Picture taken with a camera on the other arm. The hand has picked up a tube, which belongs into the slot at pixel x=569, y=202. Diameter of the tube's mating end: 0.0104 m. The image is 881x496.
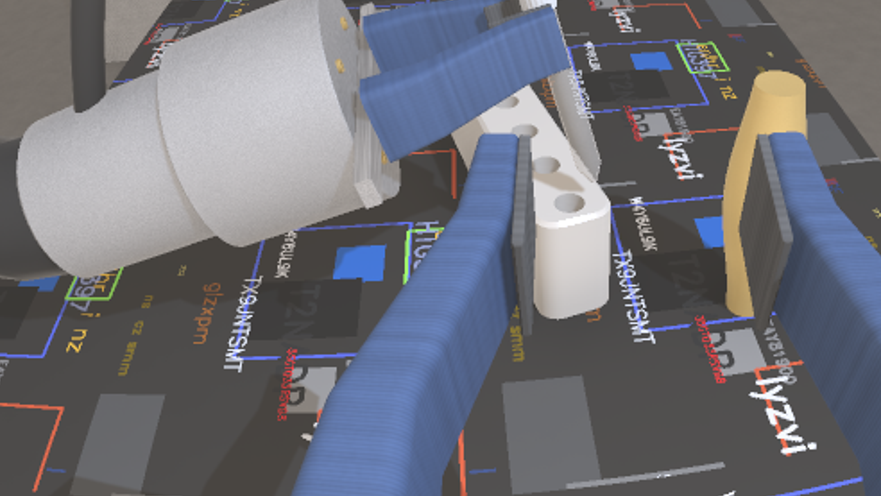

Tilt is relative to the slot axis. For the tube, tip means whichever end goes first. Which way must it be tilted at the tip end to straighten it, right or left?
left

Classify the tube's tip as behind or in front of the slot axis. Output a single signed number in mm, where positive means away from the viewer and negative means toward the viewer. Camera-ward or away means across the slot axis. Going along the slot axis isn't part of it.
3.2

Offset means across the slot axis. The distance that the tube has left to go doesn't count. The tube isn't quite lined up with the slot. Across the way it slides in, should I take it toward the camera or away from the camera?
toward

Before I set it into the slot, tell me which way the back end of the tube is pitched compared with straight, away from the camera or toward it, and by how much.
Toward the camera by 3°

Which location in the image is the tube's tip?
x=593, y=180

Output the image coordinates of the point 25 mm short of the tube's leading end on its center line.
x=579, y=134

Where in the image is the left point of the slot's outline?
x=553, y=202

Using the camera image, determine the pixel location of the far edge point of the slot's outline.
x=569, y=193

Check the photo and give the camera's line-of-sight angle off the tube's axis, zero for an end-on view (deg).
51

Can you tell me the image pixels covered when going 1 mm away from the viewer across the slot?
1.5

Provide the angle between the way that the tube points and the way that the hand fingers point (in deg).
90

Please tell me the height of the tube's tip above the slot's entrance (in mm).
9.3

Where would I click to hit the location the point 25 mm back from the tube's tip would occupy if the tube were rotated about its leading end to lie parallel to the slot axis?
x=594, y=130

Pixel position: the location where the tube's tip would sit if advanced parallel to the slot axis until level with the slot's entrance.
x=593, y=198
